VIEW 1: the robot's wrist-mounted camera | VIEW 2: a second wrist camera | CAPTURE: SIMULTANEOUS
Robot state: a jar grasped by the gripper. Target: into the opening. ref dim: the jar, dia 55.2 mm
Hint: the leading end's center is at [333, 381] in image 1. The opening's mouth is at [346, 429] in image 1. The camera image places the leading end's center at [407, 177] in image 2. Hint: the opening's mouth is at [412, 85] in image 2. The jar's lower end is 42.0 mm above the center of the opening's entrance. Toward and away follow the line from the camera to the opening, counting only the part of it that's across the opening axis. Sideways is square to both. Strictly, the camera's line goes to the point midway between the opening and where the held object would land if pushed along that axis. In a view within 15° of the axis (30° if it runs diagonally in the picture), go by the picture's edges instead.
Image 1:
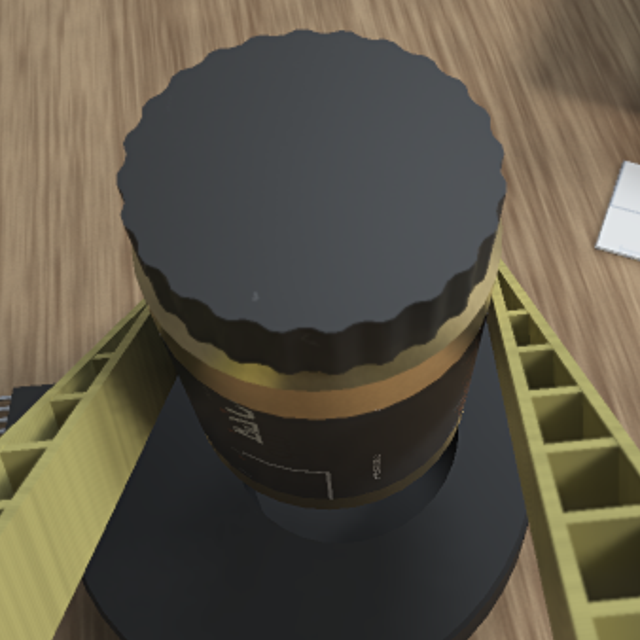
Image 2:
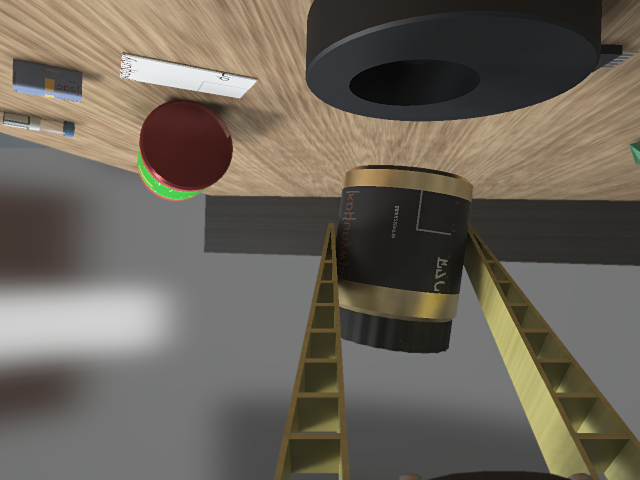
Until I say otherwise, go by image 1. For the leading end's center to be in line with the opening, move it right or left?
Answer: left
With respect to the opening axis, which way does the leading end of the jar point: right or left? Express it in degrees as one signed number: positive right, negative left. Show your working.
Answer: Leading end at [333, 381]
50 mm back along its center line: [322, 246]
If it were straight, that would be at [290, 250]
The difference has a component of 31.8 px right
At about 6.43 px/mm, that's 31.8 / 6.43 = 4.9 mm
Its back end leans asin(4.9 / 50) = 6° that way, so its leading end points left
Answer: -6
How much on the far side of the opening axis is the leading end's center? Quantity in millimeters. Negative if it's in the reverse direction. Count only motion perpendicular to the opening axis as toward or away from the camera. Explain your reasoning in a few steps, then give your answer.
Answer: Image 1: leading end at [333, 381], opening at [346, 429]
Image 2: leading end at [407, 177], opening at [412, 85]
Let g be the gap along the axis, d the offset away from image 1's camera, and s the offset to the right in image 1
s ≈ 0.7 mm
In image 1 it looks 10.3 mm out along the axis: 0.38 g + 0.93 d = 10.3
In image 2 it looks 37.6 mm out along the axis: 0.94 g + 0.33 d + 0.02 s = 37.6
Solving: g = 42.1 mm, d = -6.1 mm
Answer: -6.1
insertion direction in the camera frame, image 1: [0.04, 0.50, 0.87]
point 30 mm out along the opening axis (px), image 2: [410, 152]
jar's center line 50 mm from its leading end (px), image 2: [392, 291]
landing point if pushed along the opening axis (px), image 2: [410, 81]
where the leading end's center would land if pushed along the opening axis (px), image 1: [356, 450]
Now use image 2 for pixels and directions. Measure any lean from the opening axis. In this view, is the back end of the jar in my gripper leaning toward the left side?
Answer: Yes
